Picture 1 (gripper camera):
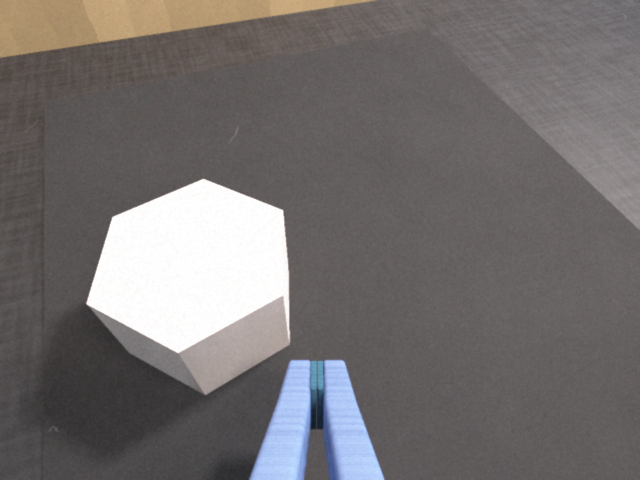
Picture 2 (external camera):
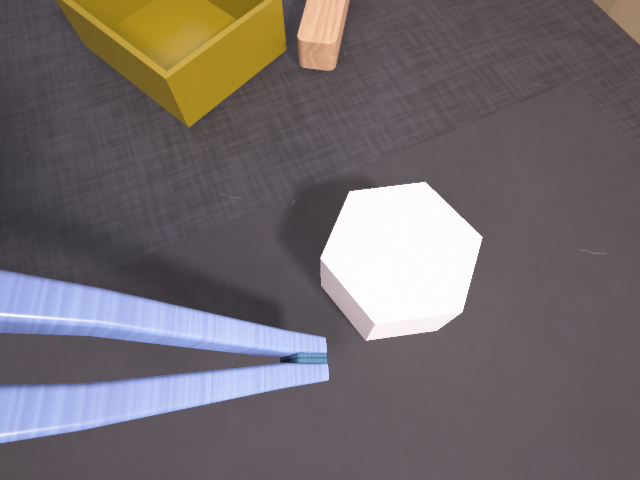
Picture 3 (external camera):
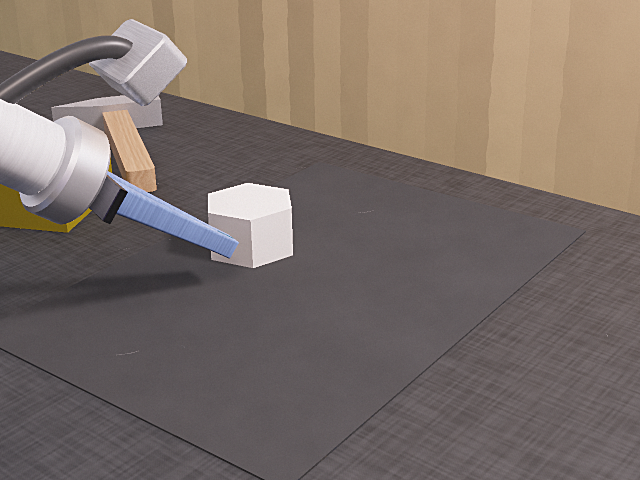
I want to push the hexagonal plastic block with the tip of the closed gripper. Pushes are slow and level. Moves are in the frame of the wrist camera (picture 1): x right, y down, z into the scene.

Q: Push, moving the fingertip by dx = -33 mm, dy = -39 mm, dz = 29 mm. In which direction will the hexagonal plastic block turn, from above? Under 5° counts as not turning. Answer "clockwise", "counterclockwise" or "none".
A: counterclockwise

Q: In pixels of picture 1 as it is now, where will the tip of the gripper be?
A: (228, 251)

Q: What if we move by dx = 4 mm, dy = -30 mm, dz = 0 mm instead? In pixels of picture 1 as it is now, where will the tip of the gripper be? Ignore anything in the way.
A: (330, 283)

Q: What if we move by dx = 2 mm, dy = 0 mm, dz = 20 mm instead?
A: (323, 361)

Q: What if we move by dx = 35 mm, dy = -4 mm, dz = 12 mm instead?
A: (422, 355)

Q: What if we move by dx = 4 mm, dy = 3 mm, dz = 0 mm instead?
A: (329, 390)

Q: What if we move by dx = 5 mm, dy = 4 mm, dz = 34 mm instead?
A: (330, 362)
